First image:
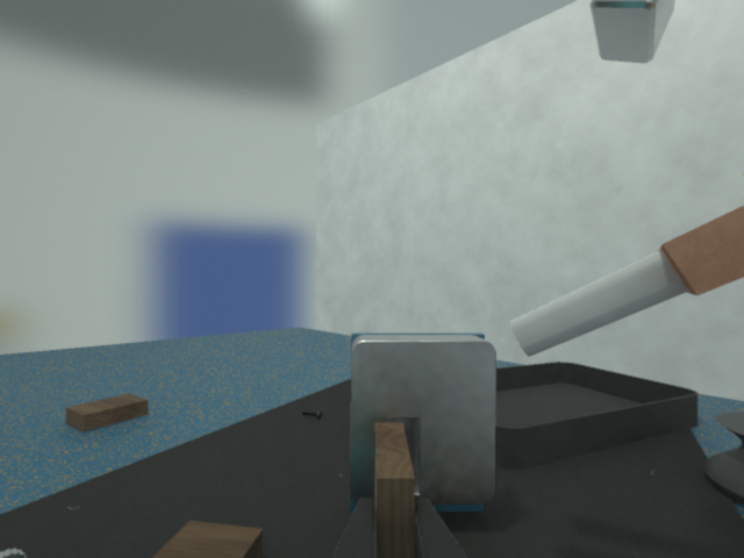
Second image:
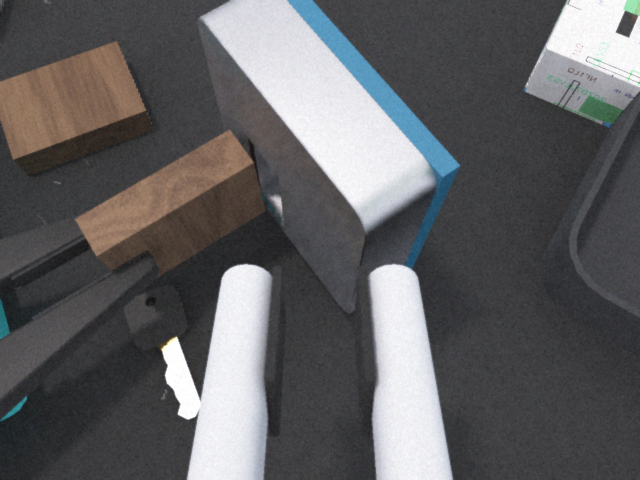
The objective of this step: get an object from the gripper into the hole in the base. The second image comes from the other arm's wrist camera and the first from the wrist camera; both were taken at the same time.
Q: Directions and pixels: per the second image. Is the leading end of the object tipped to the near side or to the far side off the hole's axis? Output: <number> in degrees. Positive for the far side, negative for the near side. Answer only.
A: -2
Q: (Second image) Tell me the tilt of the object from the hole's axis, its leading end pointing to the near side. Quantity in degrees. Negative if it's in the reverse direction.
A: 2
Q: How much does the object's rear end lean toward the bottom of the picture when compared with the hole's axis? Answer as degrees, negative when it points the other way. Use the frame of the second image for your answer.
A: -1
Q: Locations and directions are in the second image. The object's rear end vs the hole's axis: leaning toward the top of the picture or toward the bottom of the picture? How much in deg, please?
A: 1 deg up
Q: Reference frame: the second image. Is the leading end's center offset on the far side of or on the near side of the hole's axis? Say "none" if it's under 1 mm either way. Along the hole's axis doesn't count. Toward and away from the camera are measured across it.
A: far side
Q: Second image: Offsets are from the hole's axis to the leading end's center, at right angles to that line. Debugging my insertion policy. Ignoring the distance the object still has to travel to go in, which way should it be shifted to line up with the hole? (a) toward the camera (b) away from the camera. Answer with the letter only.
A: a
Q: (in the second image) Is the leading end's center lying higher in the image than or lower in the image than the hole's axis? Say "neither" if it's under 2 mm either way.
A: higher
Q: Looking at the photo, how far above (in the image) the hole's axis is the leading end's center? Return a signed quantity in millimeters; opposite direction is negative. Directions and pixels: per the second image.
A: 6.8
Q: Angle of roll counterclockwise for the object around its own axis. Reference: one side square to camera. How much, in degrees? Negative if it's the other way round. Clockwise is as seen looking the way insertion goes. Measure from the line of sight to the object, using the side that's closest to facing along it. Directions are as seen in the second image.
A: 26
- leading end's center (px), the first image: (388, 459)
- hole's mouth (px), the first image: (403, 456)
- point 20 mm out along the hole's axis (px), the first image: (408, 475)
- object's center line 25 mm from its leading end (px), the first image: (391, 486)
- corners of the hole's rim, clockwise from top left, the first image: (389, 419), (418, 419), (417, 493), (388, 493)
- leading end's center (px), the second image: (248, 173)
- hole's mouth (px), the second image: (267, 186)
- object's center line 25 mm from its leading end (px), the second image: (184, 211)
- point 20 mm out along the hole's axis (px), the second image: (216, 218)
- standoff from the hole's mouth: 2.3 mm
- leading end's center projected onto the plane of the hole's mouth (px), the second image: (254, 169)
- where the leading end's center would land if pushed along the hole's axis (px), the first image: (388, 457)
